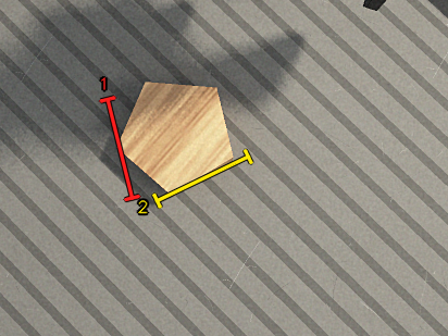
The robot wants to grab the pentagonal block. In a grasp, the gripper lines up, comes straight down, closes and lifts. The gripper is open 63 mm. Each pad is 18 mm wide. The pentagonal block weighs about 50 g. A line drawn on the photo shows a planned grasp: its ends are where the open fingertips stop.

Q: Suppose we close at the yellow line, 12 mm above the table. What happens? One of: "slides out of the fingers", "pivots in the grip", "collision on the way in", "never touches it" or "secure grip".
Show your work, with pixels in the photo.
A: Open fingertips: [157, 200] and [248, 156]
Way in: clear.
The fingers overlap it by 13 mm from their tips.
Width at the pads: 49 mm
Once gripped, the pads press on it about 20° from head-on.
Weight: about 50 g
Center of mass: [177, 136], 28 mm horizontally from the middle of where it's gripped
The pads can hold that.
Answer: secure grip
